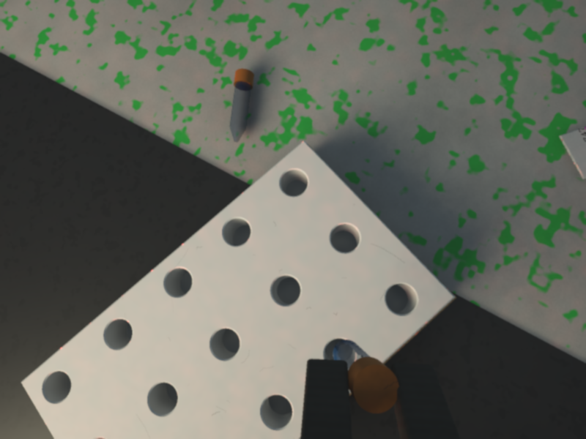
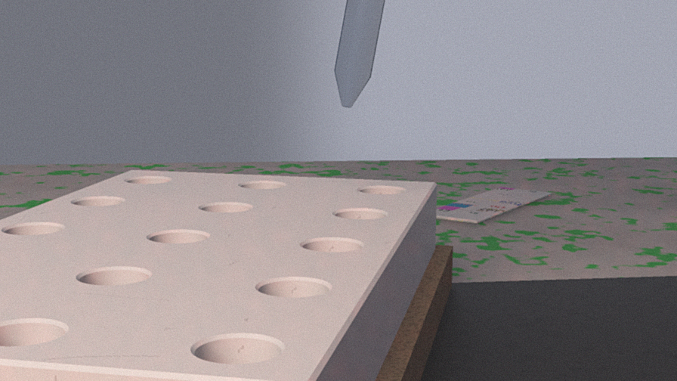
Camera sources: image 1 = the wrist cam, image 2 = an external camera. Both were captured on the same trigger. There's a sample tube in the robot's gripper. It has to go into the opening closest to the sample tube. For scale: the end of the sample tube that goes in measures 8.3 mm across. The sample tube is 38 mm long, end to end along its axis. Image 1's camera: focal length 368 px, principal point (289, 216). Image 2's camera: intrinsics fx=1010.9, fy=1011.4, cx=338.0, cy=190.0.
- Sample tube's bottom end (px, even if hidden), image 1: (341, 348)
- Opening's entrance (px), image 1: (339, 354)
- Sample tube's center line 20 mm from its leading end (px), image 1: (356, 365)
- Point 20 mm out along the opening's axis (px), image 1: (341, 364)
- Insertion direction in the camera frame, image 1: [0.10, 0.20, 0.97]
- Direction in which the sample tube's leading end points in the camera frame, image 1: [-0.05, 0.13, 0.99]
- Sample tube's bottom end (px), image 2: (346, 107)
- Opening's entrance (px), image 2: (360, 213)
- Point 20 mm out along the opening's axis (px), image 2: (361, 124)
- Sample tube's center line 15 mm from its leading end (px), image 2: (358, 40)
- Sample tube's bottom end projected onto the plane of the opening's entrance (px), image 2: (345, 209)
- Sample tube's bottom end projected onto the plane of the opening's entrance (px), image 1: (339, 339)
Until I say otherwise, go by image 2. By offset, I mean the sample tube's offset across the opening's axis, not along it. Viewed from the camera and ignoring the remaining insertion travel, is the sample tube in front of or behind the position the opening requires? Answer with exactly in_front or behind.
behind
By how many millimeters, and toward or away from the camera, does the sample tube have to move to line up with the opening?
4.3 mm toward the camera.
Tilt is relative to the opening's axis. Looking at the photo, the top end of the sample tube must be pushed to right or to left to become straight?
left
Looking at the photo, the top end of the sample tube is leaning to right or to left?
right
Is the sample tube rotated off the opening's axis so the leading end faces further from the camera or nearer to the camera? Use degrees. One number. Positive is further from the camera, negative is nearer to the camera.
-2
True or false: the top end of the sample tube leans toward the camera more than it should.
False
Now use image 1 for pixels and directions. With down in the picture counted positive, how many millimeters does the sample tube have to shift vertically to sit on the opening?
5.5 mm
